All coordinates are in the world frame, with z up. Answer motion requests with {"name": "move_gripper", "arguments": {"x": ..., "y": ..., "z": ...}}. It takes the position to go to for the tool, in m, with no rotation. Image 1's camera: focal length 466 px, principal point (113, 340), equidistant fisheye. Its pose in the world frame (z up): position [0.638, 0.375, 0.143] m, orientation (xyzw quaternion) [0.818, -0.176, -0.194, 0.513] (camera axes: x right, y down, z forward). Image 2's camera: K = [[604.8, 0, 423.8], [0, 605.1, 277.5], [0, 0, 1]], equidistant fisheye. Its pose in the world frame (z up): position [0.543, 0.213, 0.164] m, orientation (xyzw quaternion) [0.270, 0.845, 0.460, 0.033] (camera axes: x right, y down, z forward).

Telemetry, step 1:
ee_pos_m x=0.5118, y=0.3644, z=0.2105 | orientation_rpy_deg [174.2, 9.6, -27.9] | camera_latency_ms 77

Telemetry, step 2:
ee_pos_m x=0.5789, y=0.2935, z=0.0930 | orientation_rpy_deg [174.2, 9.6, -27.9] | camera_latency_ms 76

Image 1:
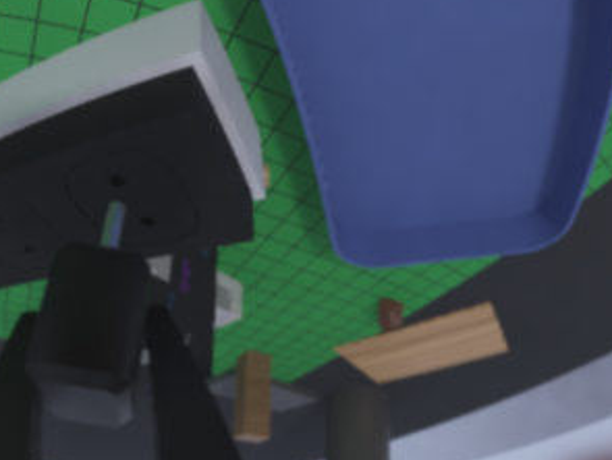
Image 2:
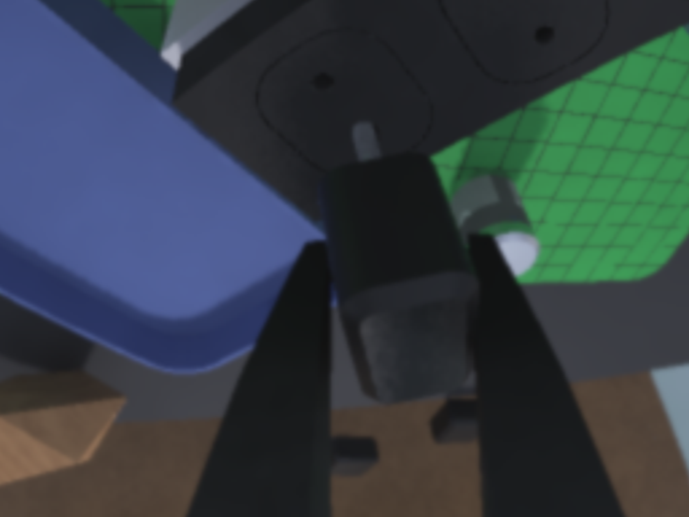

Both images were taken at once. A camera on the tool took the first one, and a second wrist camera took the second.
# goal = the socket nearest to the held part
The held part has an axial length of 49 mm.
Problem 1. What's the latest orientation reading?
[174.2, 9.6, -27.9]
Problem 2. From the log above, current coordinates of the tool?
x=0.5789, y=0.2935, z=0.0930
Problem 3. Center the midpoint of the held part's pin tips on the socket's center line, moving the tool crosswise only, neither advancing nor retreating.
{"name": "move_gripper", "arguments": {"x": 0.5787, "y": 0.2881, "z": 0.0930}}
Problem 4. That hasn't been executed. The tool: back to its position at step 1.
{"name": "move_gripper", "arguments": {"x": 0.5118, "y": 0.3644, "z": 0.2105}}
